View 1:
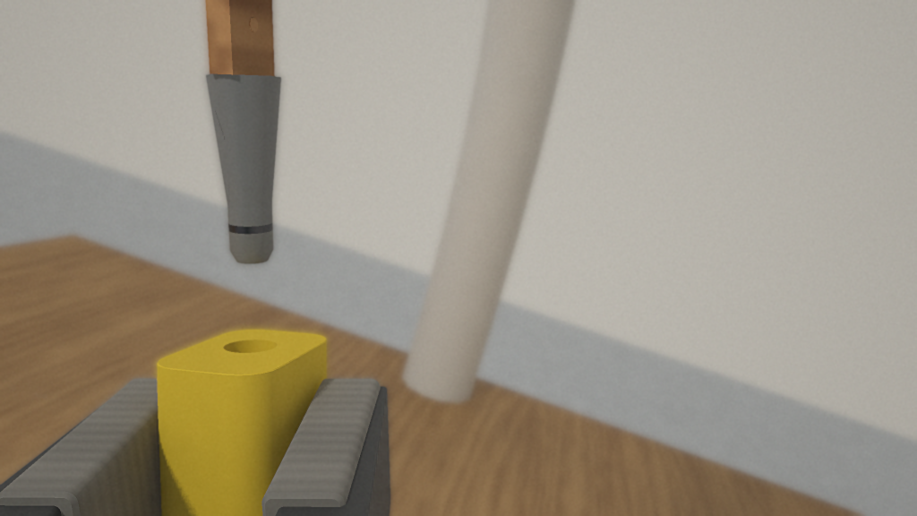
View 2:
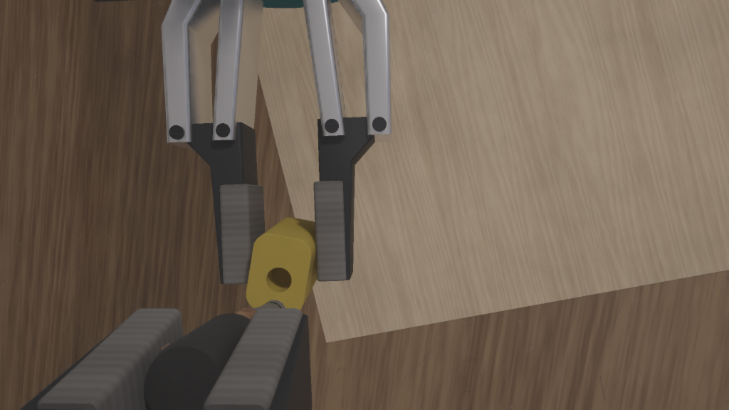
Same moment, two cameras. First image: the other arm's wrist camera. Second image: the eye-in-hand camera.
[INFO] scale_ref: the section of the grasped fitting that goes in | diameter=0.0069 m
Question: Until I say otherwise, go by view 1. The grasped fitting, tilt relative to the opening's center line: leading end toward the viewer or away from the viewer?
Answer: Away
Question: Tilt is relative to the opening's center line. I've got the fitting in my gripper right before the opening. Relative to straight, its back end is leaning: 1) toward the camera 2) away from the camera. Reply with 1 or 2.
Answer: 1
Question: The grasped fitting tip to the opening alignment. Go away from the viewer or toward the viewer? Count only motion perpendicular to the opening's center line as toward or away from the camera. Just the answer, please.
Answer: Toward
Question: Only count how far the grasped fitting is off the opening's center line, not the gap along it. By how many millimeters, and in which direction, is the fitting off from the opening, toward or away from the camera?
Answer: 5.9 mm away from the camera
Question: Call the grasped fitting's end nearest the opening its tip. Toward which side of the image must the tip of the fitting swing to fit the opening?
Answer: Left
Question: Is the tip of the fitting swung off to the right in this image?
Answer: Yes.
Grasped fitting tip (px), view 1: (252, 260)
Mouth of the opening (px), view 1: (250, 346)
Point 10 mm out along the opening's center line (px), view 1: (249, 281)
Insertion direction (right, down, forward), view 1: [-0.02, 0.99, 0.13]
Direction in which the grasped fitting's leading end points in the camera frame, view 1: [-0.03, 0.97, 0.25]
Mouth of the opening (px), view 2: (278, 279)
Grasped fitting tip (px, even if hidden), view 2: (275, 310)
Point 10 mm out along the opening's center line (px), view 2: (271, 289)
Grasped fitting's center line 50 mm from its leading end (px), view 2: (215, 361)
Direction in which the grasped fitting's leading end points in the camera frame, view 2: [0.07, 0.00, 1.00]
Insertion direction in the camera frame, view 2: [0.05, -0.13, 0.99]
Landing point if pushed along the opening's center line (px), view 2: (284, 297)
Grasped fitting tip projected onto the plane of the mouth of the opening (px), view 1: (253, 336)
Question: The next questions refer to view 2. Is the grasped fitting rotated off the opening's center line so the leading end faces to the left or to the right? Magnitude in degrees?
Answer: Right, 1 degree
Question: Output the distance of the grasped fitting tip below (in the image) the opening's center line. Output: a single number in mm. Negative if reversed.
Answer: +5.7
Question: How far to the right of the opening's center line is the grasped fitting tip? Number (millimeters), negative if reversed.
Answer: +1.6
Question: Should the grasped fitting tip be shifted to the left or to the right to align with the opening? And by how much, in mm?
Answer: Left, 1.6 mm
